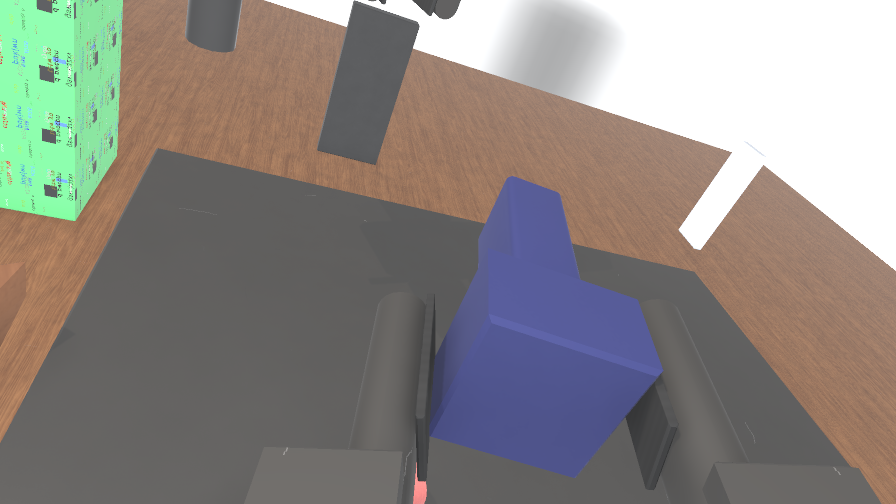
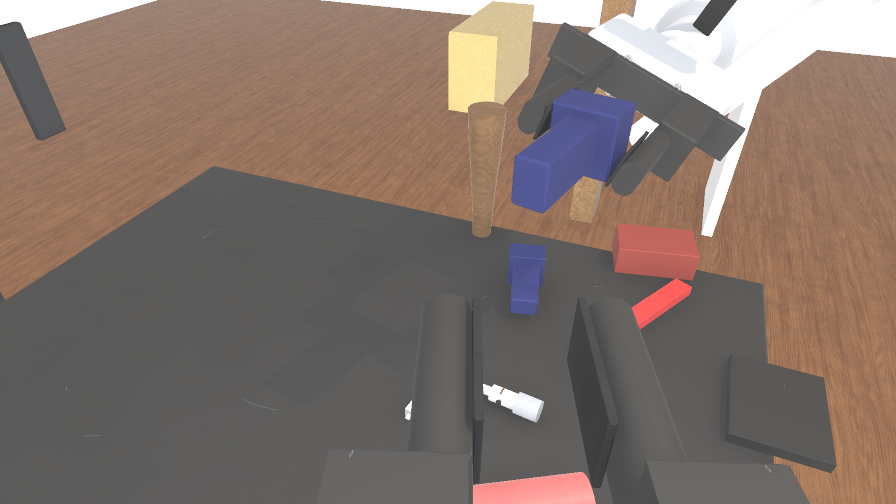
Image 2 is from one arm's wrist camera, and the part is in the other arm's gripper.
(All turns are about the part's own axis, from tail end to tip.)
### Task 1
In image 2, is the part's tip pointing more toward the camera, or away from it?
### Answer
Toward
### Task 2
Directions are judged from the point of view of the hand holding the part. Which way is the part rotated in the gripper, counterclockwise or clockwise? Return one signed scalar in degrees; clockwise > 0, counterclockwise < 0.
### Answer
19.5
